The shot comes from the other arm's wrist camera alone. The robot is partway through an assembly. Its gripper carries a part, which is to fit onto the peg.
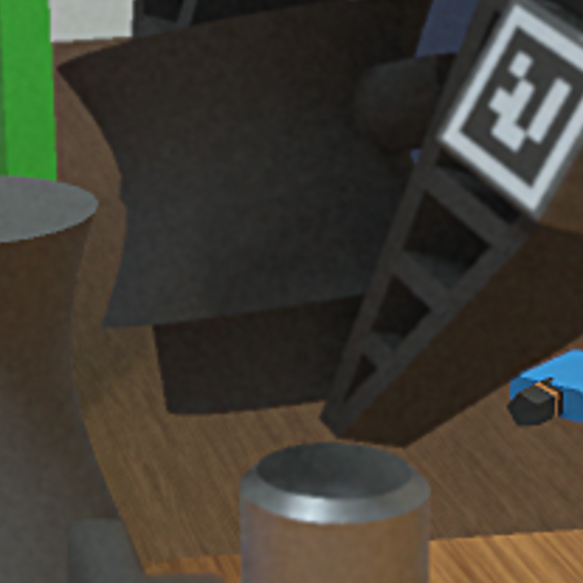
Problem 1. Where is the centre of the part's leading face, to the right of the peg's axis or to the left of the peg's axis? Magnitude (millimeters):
left, 3.6 mm
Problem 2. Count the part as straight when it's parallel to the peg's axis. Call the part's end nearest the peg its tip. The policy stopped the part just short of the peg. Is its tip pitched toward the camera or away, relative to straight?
Its tip is pitched toward the camera.
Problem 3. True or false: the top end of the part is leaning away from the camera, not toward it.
True
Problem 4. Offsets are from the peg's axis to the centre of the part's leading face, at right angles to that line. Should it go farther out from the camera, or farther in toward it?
Farther in toward the camera, 7.0 mm.
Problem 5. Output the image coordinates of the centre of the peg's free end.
[333, 470]
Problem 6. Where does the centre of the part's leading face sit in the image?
[302, 391]
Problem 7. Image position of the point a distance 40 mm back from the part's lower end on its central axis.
[247, 69]
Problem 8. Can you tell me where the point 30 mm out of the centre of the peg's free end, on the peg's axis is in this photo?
[333, 227]
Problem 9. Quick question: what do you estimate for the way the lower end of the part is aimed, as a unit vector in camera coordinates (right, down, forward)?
[0.17, 0.99, -0.02]
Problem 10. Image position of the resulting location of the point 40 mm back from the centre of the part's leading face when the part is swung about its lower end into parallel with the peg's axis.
[301, 68]
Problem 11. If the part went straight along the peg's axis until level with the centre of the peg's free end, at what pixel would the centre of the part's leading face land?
[302, 447]
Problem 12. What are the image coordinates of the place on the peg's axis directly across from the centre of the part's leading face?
[333, 412]
